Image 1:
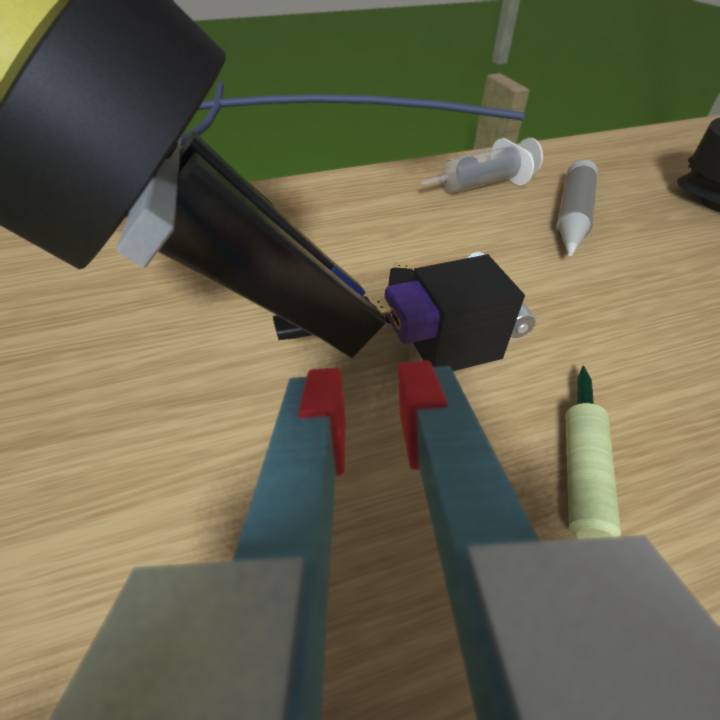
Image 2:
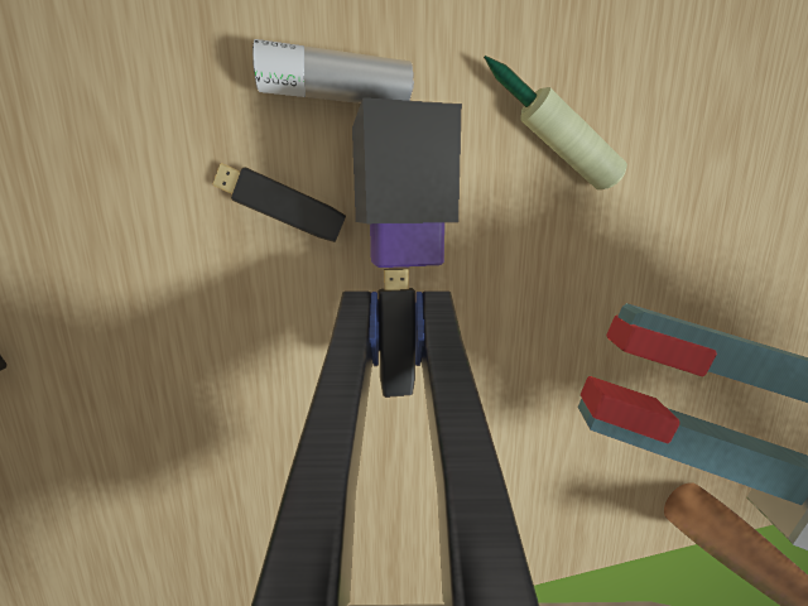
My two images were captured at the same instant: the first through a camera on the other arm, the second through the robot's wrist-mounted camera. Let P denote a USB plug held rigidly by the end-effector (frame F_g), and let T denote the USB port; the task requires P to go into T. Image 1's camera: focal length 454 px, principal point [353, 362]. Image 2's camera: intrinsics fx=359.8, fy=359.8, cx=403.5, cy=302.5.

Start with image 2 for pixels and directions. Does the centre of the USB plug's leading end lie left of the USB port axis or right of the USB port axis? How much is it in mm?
Left, 5 mm
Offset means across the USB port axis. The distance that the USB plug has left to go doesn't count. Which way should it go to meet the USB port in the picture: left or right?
Right
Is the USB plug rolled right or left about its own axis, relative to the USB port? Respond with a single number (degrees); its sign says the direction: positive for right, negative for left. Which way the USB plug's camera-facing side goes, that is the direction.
-2.9
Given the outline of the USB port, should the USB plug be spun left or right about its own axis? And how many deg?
Right, 2.9°
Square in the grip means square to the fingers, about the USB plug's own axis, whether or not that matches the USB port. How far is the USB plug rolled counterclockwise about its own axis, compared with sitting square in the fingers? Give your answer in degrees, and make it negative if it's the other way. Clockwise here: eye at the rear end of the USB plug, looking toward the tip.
-9.2
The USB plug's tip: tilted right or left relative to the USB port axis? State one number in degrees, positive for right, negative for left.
0.1
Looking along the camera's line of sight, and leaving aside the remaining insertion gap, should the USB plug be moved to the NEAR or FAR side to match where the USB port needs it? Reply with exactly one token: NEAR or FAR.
FAR
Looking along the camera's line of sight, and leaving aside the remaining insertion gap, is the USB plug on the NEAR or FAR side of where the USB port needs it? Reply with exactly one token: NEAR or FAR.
NEAR
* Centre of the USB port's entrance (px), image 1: [395, 318]
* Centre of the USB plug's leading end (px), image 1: [387, 305]
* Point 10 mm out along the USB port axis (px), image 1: [371, 323]
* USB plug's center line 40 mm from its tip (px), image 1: [288, 325]
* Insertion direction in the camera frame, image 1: [0.95, -0.22, 0.20]
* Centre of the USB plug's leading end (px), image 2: [396, 268]
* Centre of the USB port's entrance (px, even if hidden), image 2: [412, 264]
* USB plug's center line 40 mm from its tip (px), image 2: [397, 380]
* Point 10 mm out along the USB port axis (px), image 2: [412, 292]
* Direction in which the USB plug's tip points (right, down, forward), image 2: [-0.01, -0.97, -0.23]
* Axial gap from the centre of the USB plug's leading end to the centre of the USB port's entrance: 1 mm
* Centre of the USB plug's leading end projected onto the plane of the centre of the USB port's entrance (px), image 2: [396, 265]
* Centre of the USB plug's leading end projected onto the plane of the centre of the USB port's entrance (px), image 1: [390, 304]
